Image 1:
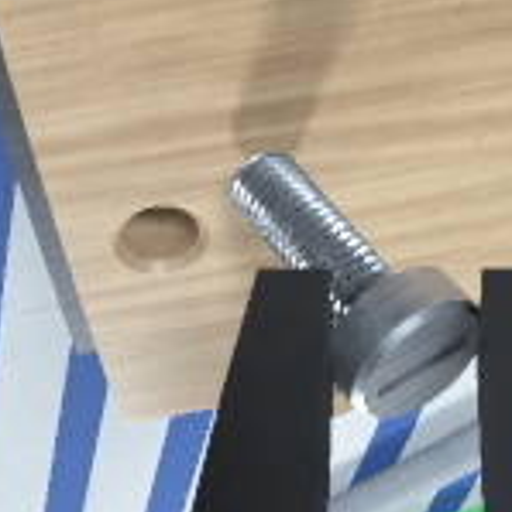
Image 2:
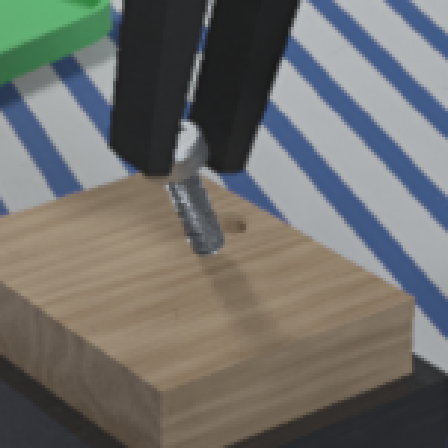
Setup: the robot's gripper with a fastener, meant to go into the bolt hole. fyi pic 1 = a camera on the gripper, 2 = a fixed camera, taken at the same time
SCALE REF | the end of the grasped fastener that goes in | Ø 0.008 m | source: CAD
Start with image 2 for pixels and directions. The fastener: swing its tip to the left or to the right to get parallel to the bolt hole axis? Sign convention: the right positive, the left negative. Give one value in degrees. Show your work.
Tip at (209, 245)
20 mm back along its center line: (181, 176)
If it were straight, that would be at (210, 163)
The difference has a component of 28.5 px to the left
At about 4.56 px/mm, that's 28.5 / 4.56 = 6.3 mm
Its tail end leans asin(6.3 / 20) = 18° that way, so its tip points to the right
So: -18
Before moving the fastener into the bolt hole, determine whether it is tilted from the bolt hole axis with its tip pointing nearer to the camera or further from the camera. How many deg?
12° further
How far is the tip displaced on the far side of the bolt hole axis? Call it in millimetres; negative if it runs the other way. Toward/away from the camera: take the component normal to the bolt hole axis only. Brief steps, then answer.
Image 2: tip at (209, 245), bolt hole at (227, 223)
Image 1: tip at (260, 177), bolt hole at (161, 240)
Let g be the gap along the axis, d the offset away from image 2's camera, and s the offset to the right in image 2
s ≈ -4.1 mm
In image 2 it looks -5.0 mm out along the axis: 0.89 g + 0.45 d = -5.0
In image 1 it looks 11.3 mm across the axis (right is positive): -0.57 d - 0.82 s = 11.3
Solving: g = 1.4 mm, d = -13.9 mm
So: -13.9
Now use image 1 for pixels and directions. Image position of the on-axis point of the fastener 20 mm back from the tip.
(364, 297)
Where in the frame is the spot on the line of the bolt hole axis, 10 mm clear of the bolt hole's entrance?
(170, 307)
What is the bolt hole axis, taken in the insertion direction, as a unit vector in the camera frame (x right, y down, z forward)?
[-0.23, -0.67, 0.71]
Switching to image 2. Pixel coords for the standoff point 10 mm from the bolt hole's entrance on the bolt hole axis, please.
(228, 183)
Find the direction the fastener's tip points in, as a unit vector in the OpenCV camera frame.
[0.34, 0.80, 0.49]
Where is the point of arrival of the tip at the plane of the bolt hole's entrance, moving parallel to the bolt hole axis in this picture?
(209, 251)
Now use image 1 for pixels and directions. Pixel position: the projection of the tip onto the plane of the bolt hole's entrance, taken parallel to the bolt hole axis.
(257, 168)
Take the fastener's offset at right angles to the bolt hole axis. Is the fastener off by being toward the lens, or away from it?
Toward the lens, 8.6 mm.
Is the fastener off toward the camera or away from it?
toward
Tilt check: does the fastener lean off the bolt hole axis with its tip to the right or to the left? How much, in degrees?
22° left
